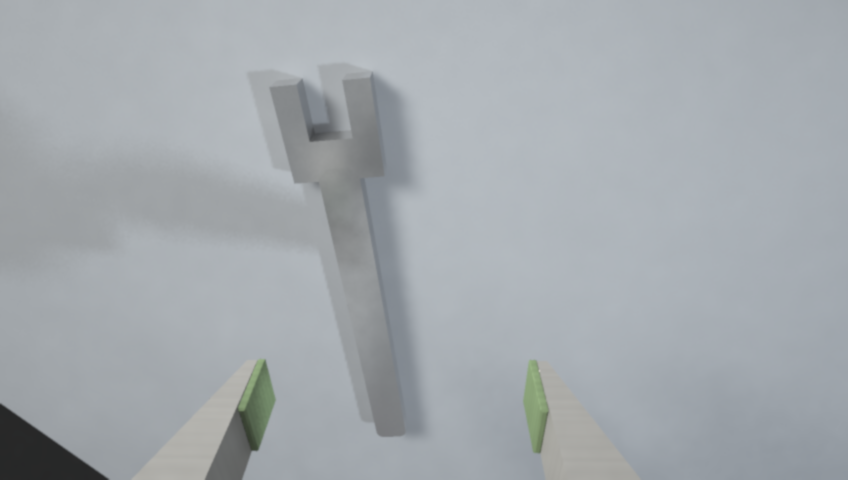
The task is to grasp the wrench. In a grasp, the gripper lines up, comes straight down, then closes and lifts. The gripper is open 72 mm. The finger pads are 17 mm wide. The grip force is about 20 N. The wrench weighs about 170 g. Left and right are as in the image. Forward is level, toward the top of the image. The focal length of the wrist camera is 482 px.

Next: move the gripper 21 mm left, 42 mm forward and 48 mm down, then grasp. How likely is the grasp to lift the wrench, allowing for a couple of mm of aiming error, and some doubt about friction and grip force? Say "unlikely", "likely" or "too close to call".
unlikely

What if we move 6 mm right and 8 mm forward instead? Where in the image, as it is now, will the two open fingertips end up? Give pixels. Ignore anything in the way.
(288, 359) and (550, 360)

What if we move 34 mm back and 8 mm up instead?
(282, 477) and (517, 479)
